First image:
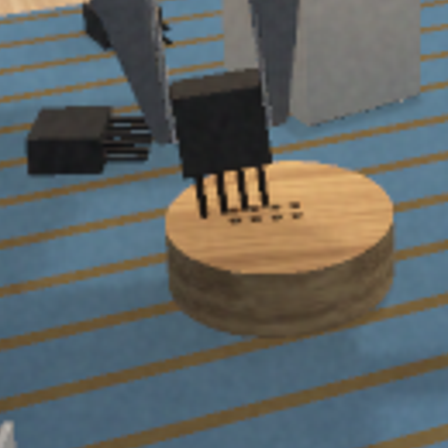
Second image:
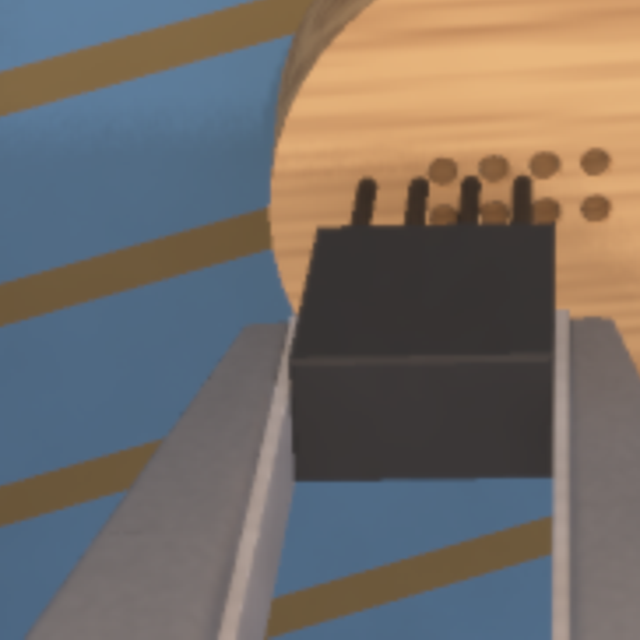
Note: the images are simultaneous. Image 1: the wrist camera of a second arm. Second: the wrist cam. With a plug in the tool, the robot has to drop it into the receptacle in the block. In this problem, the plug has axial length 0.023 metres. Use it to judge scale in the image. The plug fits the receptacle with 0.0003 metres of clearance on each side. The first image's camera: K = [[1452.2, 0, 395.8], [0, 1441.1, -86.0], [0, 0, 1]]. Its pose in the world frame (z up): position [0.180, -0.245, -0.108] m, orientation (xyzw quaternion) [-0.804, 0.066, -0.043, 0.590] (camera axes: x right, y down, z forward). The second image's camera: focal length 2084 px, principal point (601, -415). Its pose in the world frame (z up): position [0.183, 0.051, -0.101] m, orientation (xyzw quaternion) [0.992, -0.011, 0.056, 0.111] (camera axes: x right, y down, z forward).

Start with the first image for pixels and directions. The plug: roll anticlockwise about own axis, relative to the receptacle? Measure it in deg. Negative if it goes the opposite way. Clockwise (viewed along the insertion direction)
0.0
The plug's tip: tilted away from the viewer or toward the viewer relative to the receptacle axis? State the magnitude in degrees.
0.4° away
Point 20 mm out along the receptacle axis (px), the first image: (260, 107)
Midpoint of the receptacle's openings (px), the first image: (265, 212)
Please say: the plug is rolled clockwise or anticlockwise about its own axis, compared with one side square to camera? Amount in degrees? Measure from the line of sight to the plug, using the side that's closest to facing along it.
1.4° clockwise
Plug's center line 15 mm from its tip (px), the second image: (431, 336)
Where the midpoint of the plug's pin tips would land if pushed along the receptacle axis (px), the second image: (444, 196)
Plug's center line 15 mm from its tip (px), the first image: (222, 128)
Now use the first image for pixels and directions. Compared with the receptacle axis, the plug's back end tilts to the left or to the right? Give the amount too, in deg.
5.6° left
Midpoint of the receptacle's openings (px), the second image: (519, 192)
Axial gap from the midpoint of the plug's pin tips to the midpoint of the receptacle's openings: 2 mm
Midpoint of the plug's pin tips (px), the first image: (234, 206)
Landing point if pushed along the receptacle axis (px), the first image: (235, 215)
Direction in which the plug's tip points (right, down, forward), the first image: [0.10, 0.94, 0.32]
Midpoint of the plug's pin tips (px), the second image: (445, 208)
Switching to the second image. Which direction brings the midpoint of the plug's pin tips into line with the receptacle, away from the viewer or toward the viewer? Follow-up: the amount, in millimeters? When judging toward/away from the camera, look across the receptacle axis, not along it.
1 mm away
